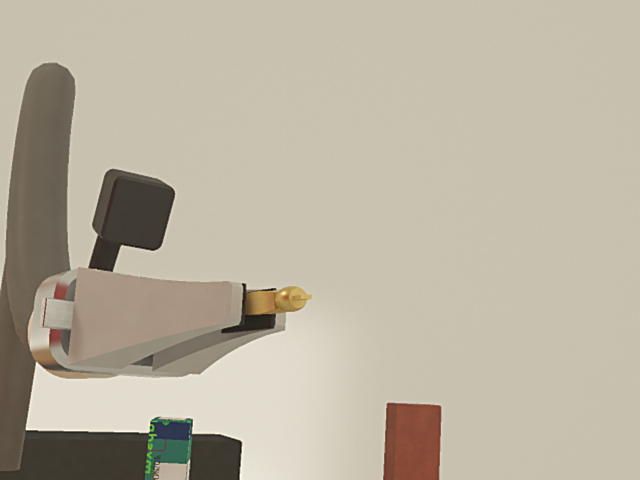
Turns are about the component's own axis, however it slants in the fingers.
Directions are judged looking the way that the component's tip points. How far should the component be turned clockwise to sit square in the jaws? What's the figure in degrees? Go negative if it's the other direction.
-9
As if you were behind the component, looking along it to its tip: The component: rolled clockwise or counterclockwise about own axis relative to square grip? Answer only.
clockwise
